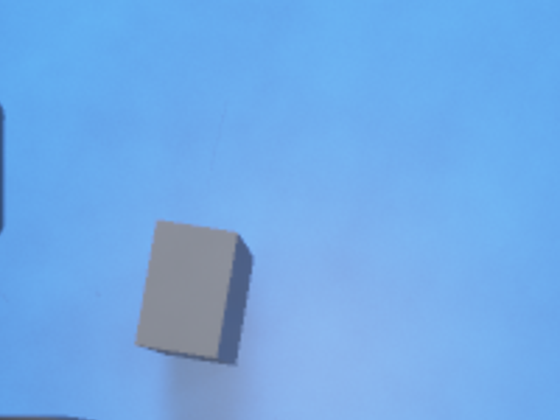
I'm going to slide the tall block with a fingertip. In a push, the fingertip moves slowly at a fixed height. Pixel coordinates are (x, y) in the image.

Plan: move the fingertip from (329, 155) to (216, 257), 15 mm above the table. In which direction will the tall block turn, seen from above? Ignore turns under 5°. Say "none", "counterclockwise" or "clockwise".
counterclockwise
